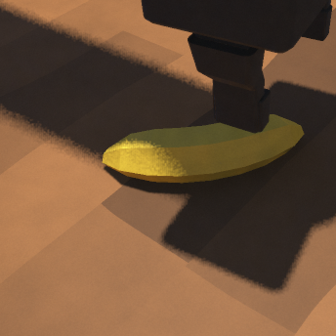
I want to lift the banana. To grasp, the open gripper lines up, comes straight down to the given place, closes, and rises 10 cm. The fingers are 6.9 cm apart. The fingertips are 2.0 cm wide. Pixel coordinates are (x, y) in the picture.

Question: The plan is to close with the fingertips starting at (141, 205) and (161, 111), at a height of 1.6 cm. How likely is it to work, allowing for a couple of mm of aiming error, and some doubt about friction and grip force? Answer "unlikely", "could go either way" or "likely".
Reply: could go either way
